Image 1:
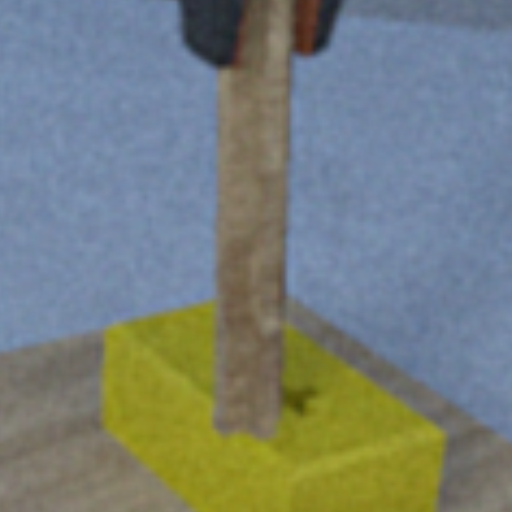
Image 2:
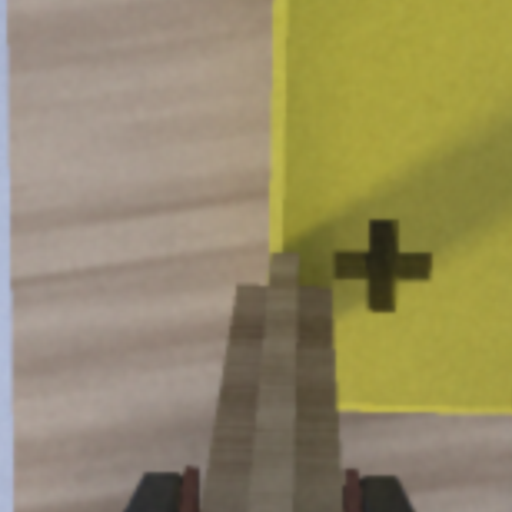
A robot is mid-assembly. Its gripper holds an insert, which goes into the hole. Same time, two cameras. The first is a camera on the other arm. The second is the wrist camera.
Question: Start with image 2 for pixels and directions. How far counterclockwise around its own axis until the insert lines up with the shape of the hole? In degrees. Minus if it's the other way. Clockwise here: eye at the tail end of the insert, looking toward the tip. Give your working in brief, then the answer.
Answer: Across its tip, its midline runs from (236, 297) to (331, 300)
Matched to the hole, that would run from (236, 297) to (331, 300)
So it's rolled about 0°
Final answer: 0
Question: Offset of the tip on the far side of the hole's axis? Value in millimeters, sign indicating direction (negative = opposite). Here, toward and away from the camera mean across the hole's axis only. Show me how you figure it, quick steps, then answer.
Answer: Image 2: tip at (283, 299), hole at (383, 265)
Image 1: tip at (247, 424), hole at (290, 398)
Let g be the gap along the axis, d the offset away from image 2's camera, and s the offset to the right in image 2
s ≈ -12.9 mm
In image 2 it looks 1.9 mm out along the axis: 0.33 g + 0.94 d + 0.09 s = 1.9
In image 1 it looks -5.1 mm out along the axis: 0.87 g - 0.35 d + 0.35 s = -5.1
Solving: g = 0.6 mm, d = 3.1 mm
Final answer: 3.1
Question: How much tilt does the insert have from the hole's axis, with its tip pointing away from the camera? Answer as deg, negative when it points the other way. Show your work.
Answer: Tip at (283, 299)
50 mm back along its center line: (276, 448)
If it were straight, that would be at (282, 481)
The difference has a component of 33.6 px towards the camera
At about 9.74 px/mm, that's 33.6 / 9.74 = 3.4 mm
Its tail end leans asin(3.4 / 50) = 4° that way, so its tip points away from the camera
Final answer: 4
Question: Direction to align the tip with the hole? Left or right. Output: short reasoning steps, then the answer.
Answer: Tip at (283, 299), hole at (383, 265)
Gap along the axis ≈ 0.6 mm
Pushed straight in, it lands at (283, 297)
Its miss has a component of 101.5 px left
Scale that way ≈ 7.85 px/mm
Offset = 101.5 / 7.85 = 12.9 mm
Final answer: right
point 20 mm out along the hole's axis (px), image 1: (299, 299)
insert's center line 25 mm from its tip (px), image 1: (250, 292)
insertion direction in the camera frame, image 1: [-0.03, 0.90, 0.43]
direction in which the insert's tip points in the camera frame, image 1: [0.02, 0.92, 0.39]
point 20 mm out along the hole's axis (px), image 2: (393, 323)
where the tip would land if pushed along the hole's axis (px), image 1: (247, 426)
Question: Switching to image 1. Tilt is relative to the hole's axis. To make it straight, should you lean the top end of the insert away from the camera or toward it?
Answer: toward
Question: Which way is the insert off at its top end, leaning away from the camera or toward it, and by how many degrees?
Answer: Away from the camera, 3°
